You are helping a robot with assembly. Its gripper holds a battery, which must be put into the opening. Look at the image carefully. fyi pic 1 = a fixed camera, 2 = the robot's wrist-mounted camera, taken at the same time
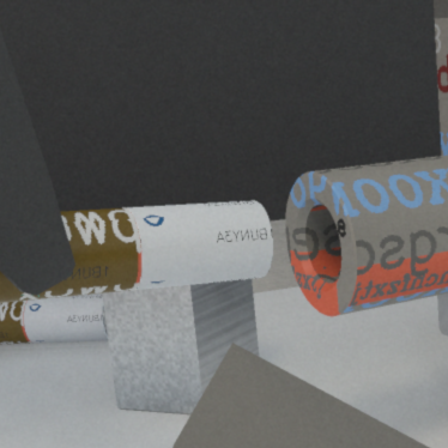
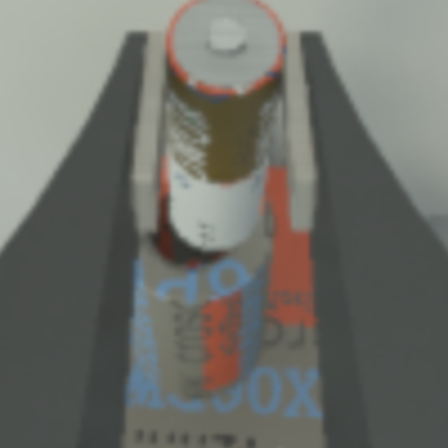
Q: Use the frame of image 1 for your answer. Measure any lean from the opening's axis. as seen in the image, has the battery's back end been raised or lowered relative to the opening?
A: it's been raised.

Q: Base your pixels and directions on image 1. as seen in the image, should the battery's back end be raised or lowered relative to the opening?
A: it should be lowered.

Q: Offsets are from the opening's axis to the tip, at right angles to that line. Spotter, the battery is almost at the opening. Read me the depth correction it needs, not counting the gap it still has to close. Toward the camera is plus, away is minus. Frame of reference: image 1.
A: +3.5 mm

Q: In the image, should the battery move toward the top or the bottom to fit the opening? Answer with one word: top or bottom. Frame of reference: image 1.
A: bottom

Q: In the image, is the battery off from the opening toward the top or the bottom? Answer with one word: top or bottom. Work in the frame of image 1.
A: top
